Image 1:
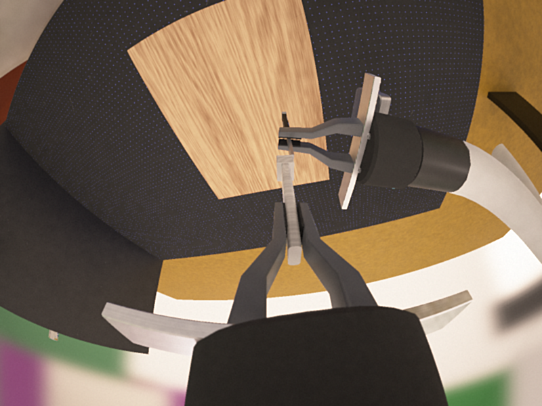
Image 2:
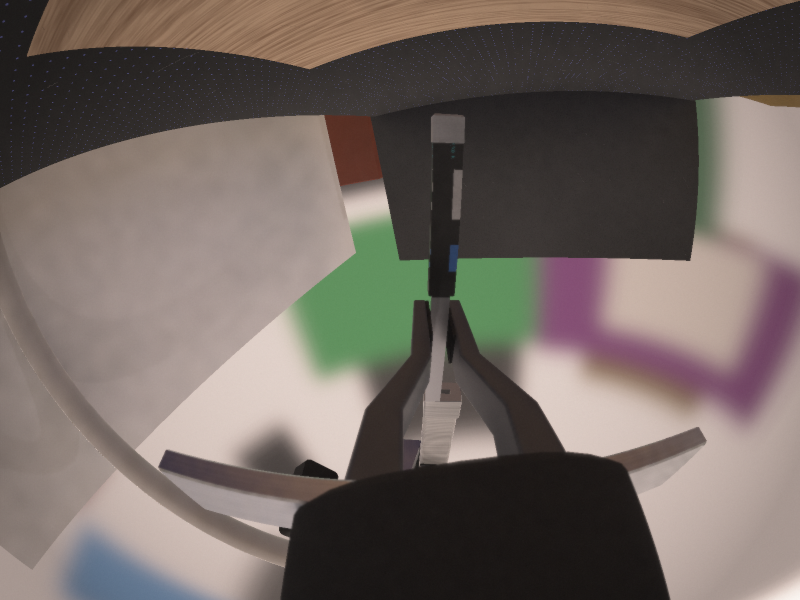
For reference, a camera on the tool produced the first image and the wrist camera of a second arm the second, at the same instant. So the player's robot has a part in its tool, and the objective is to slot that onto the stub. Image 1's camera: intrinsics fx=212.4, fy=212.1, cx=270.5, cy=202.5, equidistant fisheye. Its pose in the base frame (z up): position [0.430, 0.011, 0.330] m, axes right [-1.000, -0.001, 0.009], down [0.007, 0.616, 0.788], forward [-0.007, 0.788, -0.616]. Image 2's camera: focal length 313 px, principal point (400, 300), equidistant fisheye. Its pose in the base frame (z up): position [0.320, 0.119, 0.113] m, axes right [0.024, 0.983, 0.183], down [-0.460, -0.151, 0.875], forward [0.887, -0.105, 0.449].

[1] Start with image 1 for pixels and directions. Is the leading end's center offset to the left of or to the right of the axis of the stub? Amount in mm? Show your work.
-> Leading end at (284, 164), stub at (292, 158)
Gap along the axis ≈ 0.2 mm
Pushed straight on, it lands at (284, 164)
Its miss has a component of 8.6 px left
Scale that way ≈ 1.33 px/mm
Offset = 8.6 / 1.33 = 6.5 mm
=> left, 6.5 mm

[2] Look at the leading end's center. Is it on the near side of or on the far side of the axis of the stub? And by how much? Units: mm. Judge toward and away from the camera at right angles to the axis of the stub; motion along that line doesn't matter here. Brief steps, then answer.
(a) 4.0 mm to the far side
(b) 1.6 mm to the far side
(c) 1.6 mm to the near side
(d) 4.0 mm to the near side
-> Image 1: leading end at (284, 164), stub at (292, 158)
Image 2: leading end at (442, 391), stub at (432, 400)
Let g be the gap along the axis, d the offset away from image 1's camera, and s the offset to the right in image 1
s ≈ -6.5 mm
In image 1 it looks 3.2 mm out along the axis: 0.5 g + 0.86 d + 0.04 s = 3.2
In image 2 it looks -4.4 mm out along the axis: 0.7 g + 0.04 d + 0.71 s = -4.4
Solving: g = 0.1 mm, d = 4.0 mm
=> a
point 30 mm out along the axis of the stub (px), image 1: (296, 182)
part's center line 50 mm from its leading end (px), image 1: (289, 209)
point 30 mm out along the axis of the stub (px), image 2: (427, 442)
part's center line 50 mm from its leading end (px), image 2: (434, 455)
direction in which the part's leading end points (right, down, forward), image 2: [0.00, -0.89, -0.46]
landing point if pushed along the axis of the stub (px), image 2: (442, 391)
